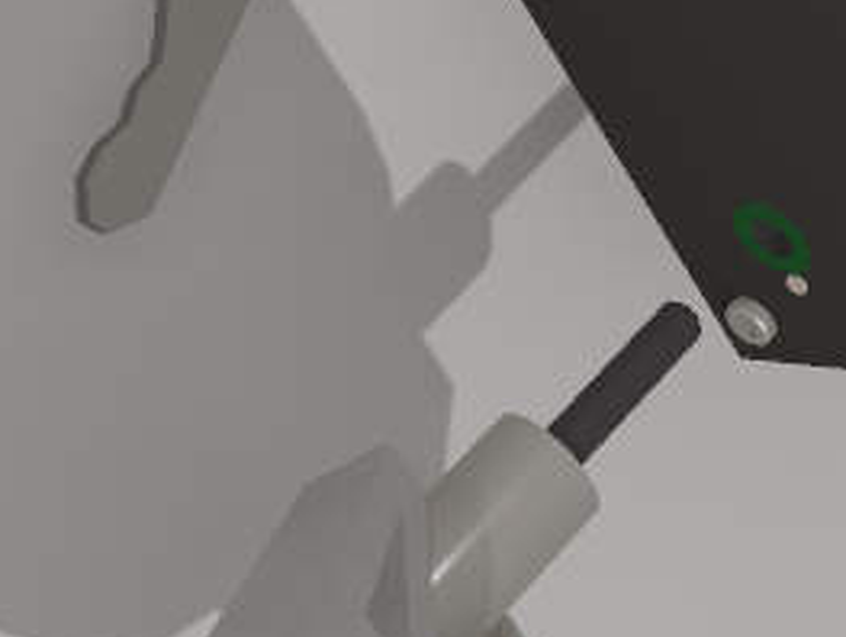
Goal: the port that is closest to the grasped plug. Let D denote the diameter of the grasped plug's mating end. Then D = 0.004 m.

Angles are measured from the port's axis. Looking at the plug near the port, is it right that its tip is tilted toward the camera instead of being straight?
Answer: Yes
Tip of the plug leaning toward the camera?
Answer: Yes
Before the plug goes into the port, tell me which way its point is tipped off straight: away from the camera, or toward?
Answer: Toward
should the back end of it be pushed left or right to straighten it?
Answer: right
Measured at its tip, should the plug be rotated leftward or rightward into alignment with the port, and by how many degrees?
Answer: Leftward, 2°
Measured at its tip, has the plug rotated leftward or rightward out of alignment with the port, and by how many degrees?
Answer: Rightward, 2°
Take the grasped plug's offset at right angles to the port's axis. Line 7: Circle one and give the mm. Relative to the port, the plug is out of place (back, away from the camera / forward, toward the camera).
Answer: Forward, toward the camera, 1.5 mm
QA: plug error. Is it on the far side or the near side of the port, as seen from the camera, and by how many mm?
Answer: Near side, 1.5 mm
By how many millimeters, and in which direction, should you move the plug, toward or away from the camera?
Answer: 1.5 mm away from the camera
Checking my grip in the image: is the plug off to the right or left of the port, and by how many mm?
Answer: Left, 1.2 mm
